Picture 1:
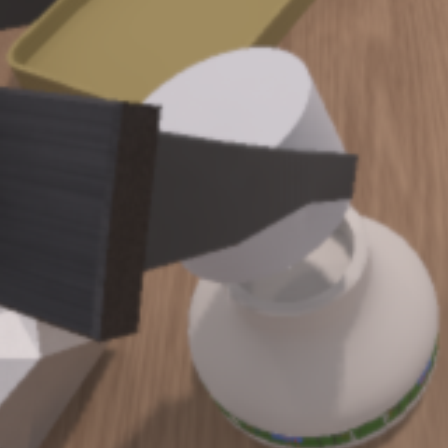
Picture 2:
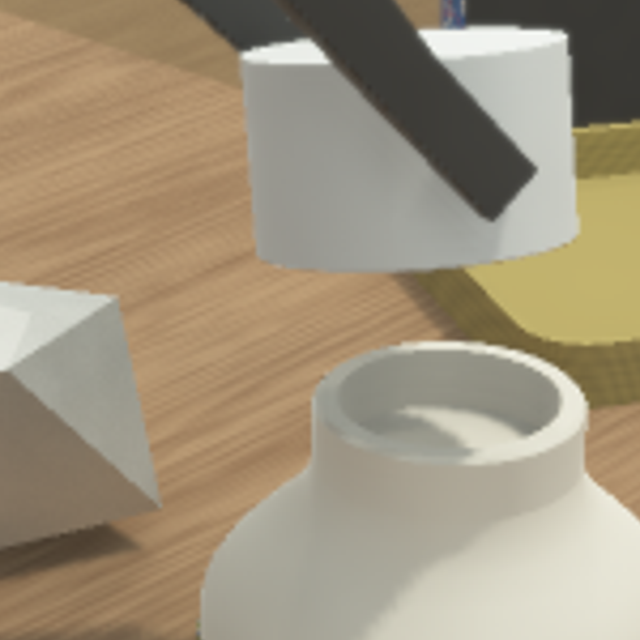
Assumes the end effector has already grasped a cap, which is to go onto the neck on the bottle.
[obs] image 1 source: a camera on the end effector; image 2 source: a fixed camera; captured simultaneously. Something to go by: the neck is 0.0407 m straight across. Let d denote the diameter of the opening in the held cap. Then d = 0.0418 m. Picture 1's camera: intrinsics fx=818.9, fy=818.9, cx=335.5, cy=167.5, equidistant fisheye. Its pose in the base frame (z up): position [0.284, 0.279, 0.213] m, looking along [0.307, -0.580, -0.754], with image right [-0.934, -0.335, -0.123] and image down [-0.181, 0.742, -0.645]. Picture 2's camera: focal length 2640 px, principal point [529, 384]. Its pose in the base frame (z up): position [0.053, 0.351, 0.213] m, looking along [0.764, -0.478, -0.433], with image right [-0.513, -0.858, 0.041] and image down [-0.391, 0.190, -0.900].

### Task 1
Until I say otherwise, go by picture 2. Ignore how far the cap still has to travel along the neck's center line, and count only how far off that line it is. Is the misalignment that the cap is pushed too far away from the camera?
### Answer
No

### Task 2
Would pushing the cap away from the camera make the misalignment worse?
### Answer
No

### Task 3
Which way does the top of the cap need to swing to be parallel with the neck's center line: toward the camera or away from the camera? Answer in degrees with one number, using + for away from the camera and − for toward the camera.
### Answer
-13

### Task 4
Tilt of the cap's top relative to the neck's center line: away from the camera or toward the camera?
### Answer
away

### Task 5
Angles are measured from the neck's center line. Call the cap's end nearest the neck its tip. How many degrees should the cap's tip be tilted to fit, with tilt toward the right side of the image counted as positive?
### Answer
-5°

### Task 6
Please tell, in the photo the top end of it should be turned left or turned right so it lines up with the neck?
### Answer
right

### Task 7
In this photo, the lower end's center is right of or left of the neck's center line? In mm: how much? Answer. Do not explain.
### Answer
left, 5.4 mm

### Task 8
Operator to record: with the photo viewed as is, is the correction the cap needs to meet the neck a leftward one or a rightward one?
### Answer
Rightward
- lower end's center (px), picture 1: [261, 205]
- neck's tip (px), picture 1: [290, 247]
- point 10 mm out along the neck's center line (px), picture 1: [284, 225]
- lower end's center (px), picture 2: [417, 243]
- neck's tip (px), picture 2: [450, 396]
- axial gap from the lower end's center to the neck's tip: 25.4 mm
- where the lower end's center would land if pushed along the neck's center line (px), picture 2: [413, 403]
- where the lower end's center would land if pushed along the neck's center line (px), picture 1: [280, 265]
